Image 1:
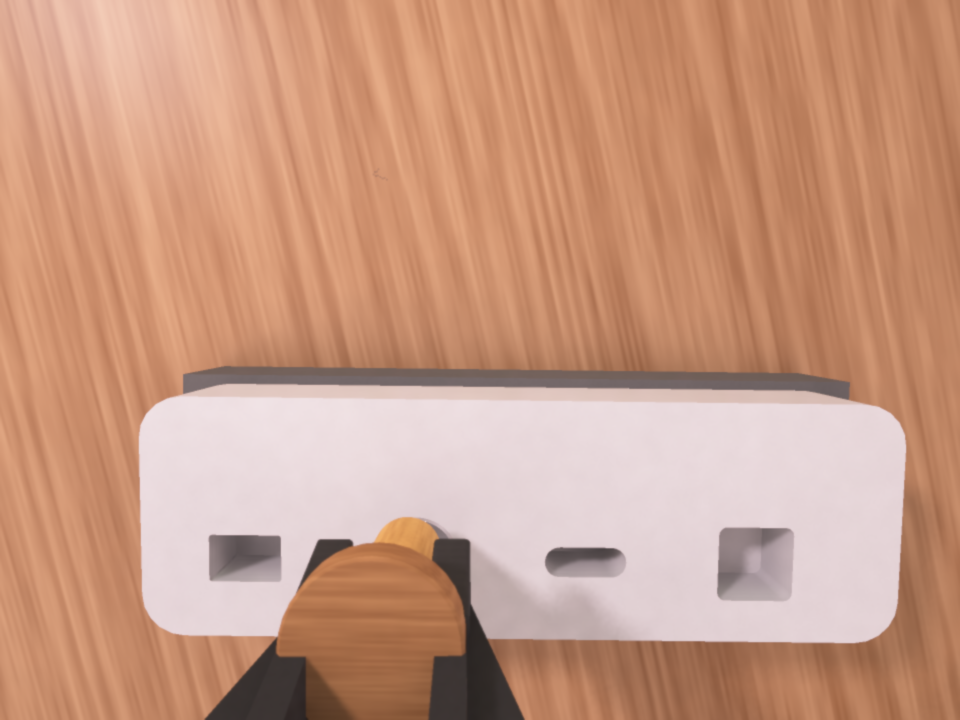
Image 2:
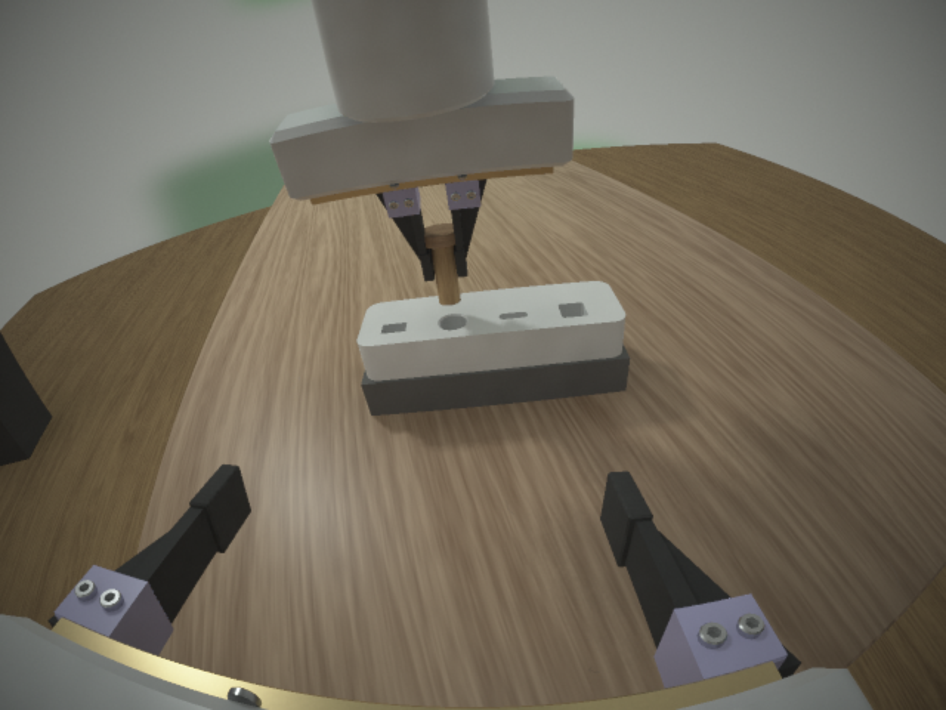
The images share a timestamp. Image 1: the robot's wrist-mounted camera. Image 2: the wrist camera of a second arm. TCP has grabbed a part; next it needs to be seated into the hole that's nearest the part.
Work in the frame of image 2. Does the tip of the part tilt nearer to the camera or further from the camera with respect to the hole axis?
Nearer
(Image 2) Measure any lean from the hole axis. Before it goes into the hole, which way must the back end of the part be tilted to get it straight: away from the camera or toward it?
The back end must be tilted 4° toward the camera.
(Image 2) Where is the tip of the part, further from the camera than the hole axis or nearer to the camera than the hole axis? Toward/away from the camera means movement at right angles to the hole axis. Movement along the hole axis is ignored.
Further
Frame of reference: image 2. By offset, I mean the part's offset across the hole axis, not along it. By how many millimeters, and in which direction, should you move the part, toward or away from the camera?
6.5 mm toward the camera
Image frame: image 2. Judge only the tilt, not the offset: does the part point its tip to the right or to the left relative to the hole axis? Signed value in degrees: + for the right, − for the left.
0
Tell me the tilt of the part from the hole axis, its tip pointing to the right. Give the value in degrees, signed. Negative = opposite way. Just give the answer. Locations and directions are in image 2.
0
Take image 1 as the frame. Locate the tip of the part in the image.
(407,550)
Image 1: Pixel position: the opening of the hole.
(415,560)
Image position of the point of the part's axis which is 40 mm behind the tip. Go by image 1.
(378,631)
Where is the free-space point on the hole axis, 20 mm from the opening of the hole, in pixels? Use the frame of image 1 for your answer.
(405,598)
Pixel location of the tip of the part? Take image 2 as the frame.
(450,300)
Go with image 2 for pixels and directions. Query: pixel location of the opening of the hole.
(453,321)
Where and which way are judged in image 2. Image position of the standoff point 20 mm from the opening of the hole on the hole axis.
(448,293)
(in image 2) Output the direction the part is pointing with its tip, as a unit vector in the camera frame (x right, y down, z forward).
[0.10, 0.84, 0.54]
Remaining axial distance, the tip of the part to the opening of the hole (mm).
11.5 mm
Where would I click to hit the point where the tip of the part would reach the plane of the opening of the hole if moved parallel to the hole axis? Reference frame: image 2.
(452,316)
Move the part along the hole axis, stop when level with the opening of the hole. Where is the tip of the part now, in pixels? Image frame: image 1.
(413,531)
